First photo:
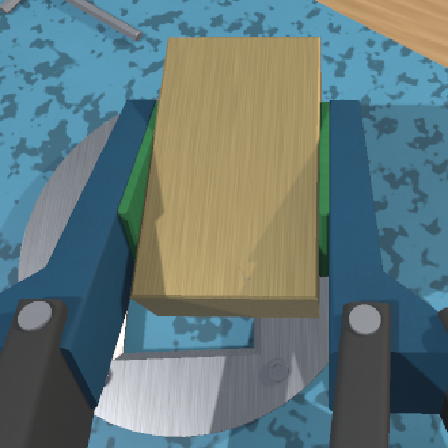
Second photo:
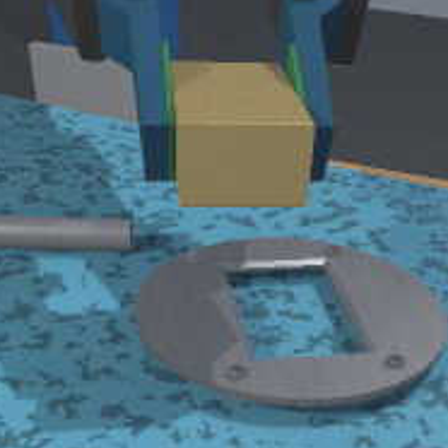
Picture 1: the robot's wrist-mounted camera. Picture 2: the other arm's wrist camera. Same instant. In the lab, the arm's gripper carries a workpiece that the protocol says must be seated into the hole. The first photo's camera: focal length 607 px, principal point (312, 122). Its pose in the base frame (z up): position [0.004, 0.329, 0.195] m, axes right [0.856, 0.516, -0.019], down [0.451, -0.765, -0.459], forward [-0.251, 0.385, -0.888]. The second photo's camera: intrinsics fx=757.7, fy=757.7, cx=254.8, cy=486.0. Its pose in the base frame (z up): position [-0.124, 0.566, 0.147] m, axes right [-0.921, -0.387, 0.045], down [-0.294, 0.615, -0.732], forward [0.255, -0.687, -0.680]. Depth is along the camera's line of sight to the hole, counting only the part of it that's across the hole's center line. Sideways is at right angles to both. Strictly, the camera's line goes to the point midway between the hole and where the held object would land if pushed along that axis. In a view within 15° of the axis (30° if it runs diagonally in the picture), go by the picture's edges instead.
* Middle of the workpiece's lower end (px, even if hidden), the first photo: (247, 190)
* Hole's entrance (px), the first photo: (193, 244)
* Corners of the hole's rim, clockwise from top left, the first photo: (141, 156), (254, 151), (253, 347), (121, 352)
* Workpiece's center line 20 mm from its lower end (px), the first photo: (235, 154)
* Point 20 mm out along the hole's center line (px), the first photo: (178, 223)
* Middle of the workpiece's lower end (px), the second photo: (232, 168)
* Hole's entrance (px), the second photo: (292, 304)
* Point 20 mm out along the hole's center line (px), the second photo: (297, 247)
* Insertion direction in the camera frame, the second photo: [-0.05, 0.73, 0.68]
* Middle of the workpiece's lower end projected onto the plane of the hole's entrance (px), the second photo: (229, 306)
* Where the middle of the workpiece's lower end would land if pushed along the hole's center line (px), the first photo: (264, 244)

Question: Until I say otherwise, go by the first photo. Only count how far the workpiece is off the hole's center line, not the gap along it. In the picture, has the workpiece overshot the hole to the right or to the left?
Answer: It has overshot to the right.

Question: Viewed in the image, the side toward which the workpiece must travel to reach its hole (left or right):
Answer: Left

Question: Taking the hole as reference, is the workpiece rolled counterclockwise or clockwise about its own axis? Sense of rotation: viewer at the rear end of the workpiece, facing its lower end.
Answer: Clockwise

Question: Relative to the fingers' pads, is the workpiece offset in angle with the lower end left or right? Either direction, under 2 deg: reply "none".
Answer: none

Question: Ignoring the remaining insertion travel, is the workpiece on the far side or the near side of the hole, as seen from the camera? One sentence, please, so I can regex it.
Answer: It is on the near side.

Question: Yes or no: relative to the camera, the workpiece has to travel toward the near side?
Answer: No
